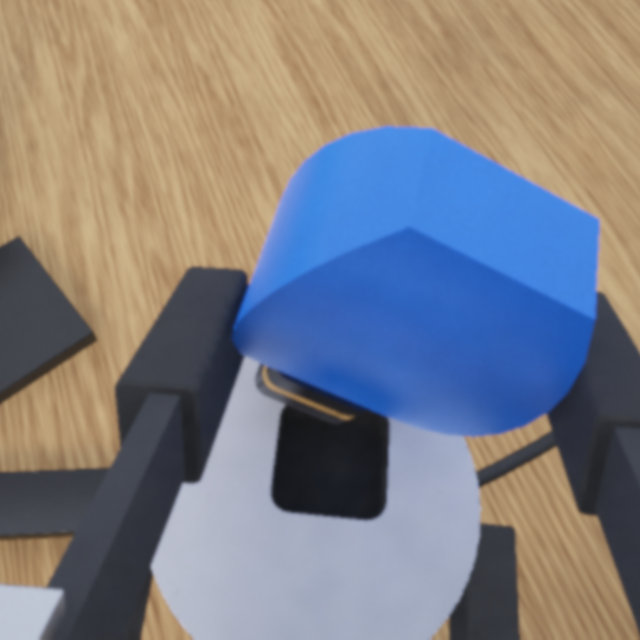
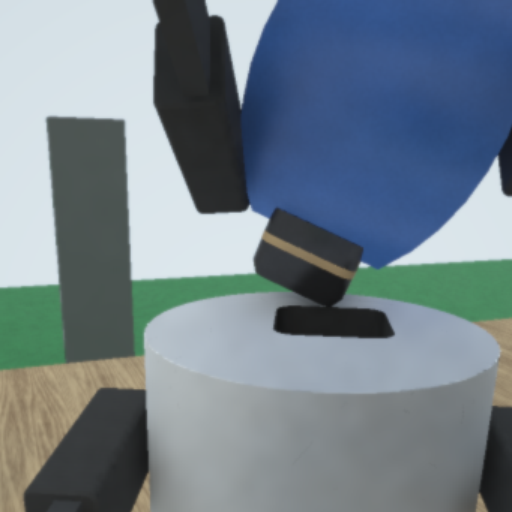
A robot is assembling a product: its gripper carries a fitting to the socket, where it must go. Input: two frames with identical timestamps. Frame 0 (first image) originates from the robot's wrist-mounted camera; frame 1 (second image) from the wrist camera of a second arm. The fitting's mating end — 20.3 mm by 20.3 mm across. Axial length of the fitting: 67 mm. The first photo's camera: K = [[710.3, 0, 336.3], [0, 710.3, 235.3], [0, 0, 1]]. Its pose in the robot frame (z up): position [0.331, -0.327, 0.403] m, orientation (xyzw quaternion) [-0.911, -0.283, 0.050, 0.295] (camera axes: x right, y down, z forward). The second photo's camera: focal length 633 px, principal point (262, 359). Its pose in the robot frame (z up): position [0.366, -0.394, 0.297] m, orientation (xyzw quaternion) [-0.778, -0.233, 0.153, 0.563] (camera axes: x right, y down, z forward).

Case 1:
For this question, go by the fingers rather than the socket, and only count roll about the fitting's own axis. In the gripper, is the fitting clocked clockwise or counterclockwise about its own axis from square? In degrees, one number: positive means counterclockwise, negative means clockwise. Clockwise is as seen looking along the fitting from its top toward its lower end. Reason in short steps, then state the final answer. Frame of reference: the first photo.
Across its lower end, its midline runs from (267, 348) to (345, 381)
Square in the fingers, that would run from (265, 355) to (346, 374)
So it's rolled about 10° clockwise
Answer: -10

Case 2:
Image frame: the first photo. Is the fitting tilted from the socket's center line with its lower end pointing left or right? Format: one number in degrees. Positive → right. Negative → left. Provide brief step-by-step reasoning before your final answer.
Lower end at (306, 365)
50 mm back along its center line: (440, 272)
If it were straight, that would be at (321, 221)
The difference has a component of 126.1 px right
At about 6.9 px/mm, that's 126.1 / 6.9 = 18.3 mm
Its top leans asin(18.3 / 50) = 21° that way, so its lower end points left
Answer: -21

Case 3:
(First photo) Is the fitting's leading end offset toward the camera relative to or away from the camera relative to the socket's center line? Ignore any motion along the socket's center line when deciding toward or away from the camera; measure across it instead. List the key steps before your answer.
The first photo: lower end at (306, 365), socket at (331, 457)
The second photo: lower end at (298, 281), socket at (332, 320)
Let g be the gap along the axis, d the offset away from the first photo's camera, and s the offset to the right in the first photo
s ≈ -7.6 mm
In the first photo it looks 16.1 mm out along the axis: 0.3 g + 0.95 d + 0.08 s = 16.1
In the second photo it looks 8.1 mm out along the axis: 0.97 g + 0.26 d = 8.1
Solving: g = 4.0 mm, d = 16.3 mm
Answer: away

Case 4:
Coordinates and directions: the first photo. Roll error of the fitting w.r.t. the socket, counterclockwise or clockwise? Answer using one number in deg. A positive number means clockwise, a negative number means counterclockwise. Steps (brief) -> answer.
Across its lower end, its midline runs from (267, 348) to (345, 381)
Matched to the socket, that would run from (266, 354) to (346, 375)
So it's rolled about 9° clockwise
Answer: 9

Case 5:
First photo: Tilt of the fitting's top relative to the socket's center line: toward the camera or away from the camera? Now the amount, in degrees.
toward, 4°

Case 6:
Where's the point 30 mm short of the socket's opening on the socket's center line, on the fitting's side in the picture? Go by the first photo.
(345, 398)

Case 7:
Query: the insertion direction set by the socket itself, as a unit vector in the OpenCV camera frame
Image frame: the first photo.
[-0.08, 0.57, 0.82]

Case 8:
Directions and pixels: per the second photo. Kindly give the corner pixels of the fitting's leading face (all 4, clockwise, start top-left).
(252, 272), (270, 256), (340, 289), (330, 309)

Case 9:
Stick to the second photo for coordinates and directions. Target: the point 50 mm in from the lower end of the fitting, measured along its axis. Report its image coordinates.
(406, 42)

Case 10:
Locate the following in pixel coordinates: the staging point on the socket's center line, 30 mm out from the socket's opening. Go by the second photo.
(342, 157)

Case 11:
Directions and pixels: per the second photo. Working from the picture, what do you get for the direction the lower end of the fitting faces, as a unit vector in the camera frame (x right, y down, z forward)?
[-0.38, 0.84, 0.40]

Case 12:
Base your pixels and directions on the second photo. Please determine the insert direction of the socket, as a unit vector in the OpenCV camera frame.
[-0.02, 0.95, 0.32]

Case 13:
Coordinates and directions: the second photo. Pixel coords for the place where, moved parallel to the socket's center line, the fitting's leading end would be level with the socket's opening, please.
(298, 299)

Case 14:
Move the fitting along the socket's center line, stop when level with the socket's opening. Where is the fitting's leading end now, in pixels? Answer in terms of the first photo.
(306, 373)

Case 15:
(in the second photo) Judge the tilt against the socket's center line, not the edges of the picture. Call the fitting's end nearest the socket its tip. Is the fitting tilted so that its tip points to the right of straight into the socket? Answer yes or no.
no

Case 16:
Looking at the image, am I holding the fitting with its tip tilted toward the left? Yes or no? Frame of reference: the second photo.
Yes
